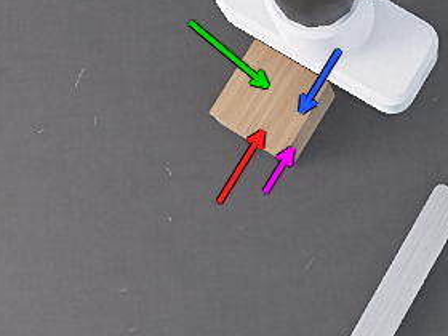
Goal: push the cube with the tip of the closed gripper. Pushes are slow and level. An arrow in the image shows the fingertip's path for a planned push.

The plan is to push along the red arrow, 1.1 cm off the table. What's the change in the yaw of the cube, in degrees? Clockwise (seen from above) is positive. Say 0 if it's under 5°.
0
